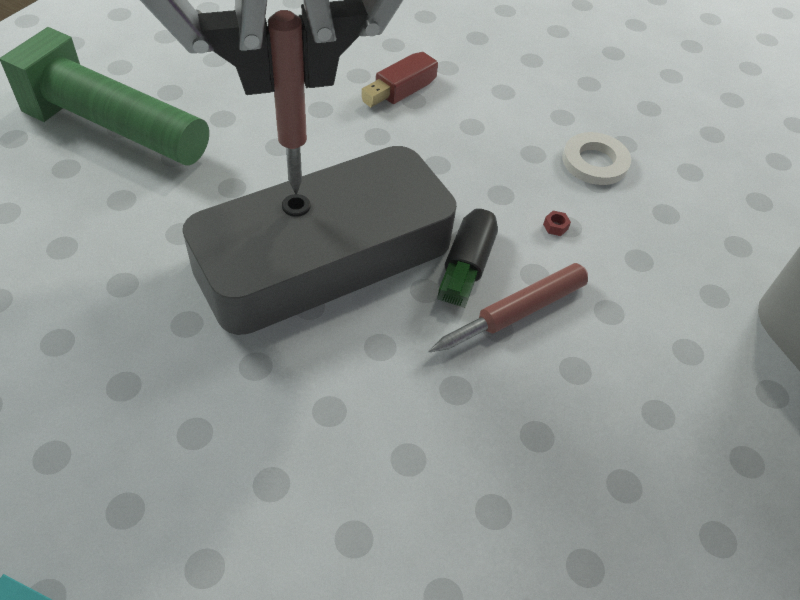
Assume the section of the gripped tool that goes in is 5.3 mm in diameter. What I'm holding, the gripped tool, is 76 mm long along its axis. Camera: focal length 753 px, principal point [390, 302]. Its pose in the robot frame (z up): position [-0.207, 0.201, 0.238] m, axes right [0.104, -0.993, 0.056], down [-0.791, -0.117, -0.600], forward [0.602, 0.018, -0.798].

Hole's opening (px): [296, 203]
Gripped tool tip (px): [296, 193]
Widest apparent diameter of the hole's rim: 17 px
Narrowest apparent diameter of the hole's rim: 12 px
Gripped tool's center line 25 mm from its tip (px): [292, 144]
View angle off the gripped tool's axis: 45°
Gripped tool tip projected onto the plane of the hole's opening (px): [296, 203]
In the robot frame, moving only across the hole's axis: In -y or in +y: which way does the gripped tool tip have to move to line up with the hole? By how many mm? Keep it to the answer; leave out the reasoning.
0.3 mm +y
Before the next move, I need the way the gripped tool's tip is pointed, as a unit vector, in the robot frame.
[0.00, 0.00, -1.00]
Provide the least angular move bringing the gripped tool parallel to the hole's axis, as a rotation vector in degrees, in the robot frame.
[0, 0, 0]
